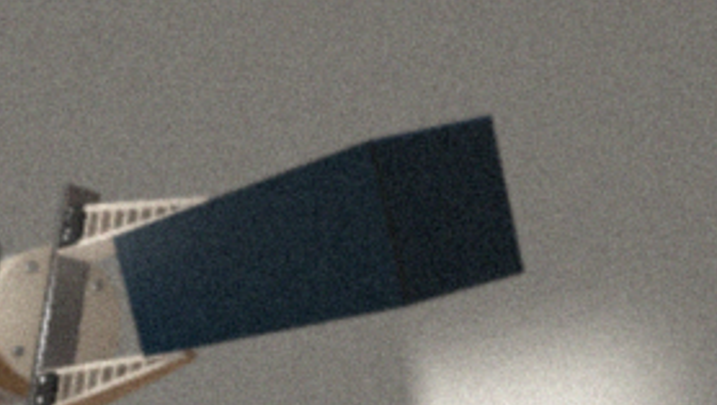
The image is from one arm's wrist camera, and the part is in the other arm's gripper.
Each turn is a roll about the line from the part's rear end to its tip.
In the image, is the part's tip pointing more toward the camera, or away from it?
Toward
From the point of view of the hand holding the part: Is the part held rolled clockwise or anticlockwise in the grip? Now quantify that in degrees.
26.9° clockwise
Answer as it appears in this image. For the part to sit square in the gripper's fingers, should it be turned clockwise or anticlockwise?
Clockwise
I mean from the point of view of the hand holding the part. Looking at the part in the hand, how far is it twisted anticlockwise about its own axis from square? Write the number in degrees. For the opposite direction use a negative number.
-26.9
